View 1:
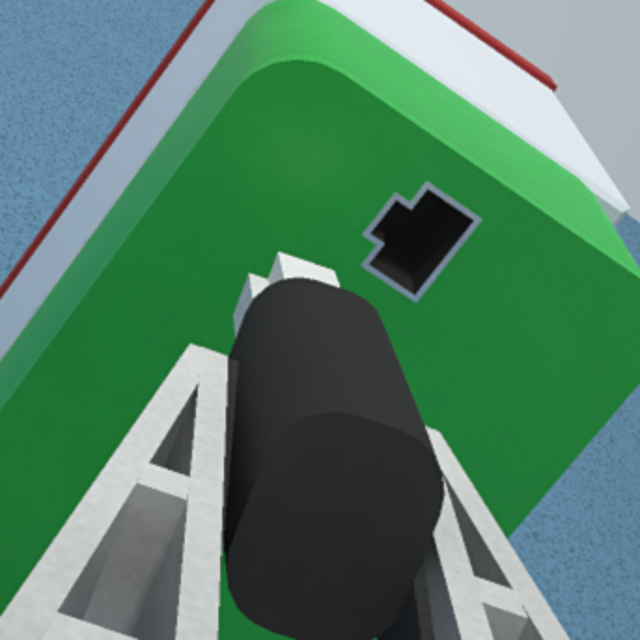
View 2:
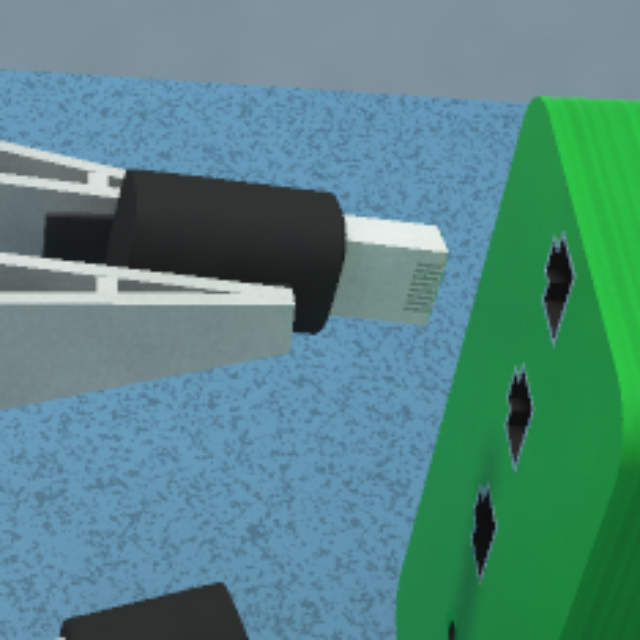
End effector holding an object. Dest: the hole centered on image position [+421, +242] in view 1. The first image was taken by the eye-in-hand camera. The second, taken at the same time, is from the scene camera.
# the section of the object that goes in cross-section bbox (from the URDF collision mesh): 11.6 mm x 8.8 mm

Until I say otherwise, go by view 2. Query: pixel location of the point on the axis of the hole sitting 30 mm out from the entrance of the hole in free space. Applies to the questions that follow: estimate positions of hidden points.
[327, 282]
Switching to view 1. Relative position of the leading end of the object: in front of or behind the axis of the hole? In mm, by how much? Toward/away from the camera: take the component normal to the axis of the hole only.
0.2 mm behind
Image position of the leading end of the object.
[287, 308]
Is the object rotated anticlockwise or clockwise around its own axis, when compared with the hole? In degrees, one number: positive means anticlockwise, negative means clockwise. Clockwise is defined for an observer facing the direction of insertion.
14.6
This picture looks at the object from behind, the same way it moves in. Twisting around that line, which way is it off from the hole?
Counterclockwise.
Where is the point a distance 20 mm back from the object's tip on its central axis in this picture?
[305, 391]
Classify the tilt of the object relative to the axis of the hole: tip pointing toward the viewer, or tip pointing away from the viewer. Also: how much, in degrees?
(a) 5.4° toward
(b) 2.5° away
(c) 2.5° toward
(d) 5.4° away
d
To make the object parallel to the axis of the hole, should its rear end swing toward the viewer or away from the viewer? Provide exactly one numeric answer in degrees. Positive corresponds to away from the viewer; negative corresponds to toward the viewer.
5.4
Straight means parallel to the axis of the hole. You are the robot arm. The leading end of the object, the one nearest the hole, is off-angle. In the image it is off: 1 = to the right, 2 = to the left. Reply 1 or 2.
2
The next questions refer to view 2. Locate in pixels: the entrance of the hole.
[558, 288]
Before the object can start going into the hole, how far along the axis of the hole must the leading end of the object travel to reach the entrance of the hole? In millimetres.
12.8 mm
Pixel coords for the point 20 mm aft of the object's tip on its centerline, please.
[290, 259]
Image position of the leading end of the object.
[433, 276]
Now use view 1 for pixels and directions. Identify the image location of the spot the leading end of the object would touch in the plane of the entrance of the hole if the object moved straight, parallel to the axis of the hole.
[288, 257]
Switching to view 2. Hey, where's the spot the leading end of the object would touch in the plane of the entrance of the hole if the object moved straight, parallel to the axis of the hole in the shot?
[525, 278]
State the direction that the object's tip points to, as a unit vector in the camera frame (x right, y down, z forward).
[0.97, 0.13, 0.22]
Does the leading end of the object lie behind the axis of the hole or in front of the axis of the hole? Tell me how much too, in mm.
16.0 mm behind
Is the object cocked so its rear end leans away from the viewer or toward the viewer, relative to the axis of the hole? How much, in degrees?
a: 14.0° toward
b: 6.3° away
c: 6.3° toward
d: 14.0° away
c
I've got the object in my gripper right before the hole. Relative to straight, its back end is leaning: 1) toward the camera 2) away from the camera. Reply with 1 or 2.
1
